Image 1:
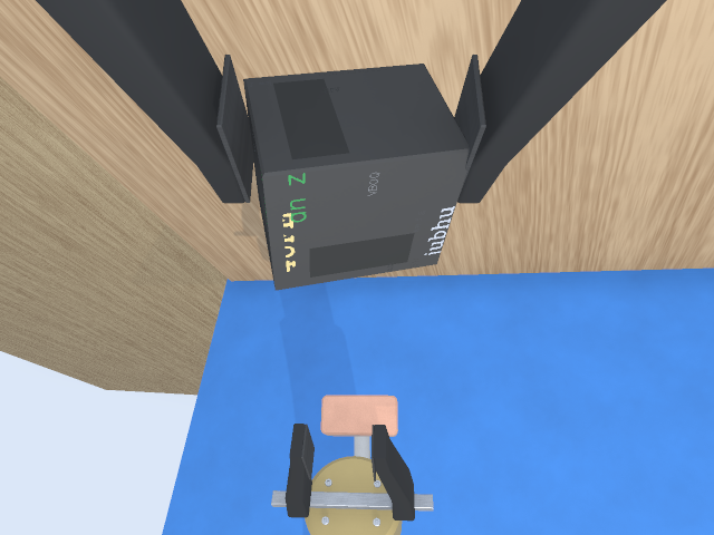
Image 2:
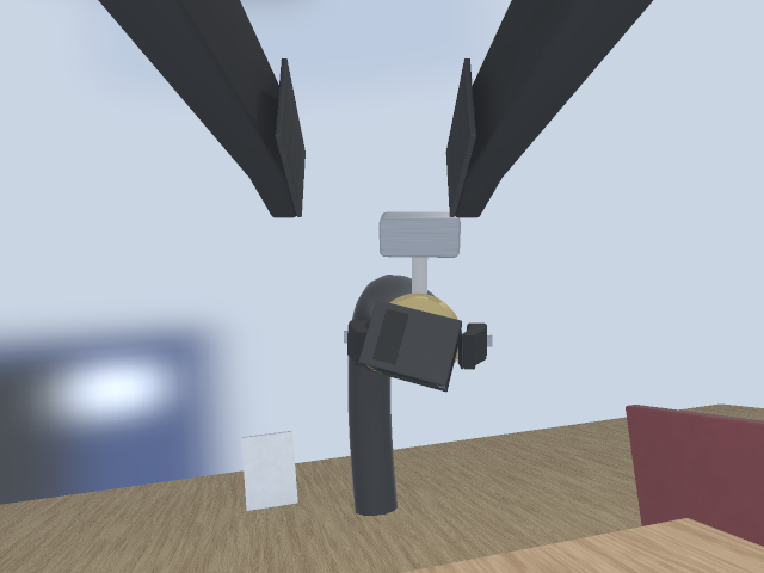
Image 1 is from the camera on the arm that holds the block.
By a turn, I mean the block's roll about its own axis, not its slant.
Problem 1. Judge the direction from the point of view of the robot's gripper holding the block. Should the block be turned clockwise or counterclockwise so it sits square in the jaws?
clockwise
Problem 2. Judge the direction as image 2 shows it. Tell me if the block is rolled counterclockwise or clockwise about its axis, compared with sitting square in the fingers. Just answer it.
clockwise
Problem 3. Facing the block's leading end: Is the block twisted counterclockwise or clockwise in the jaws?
clockwise
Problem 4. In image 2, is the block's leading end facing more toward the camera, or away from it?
toward
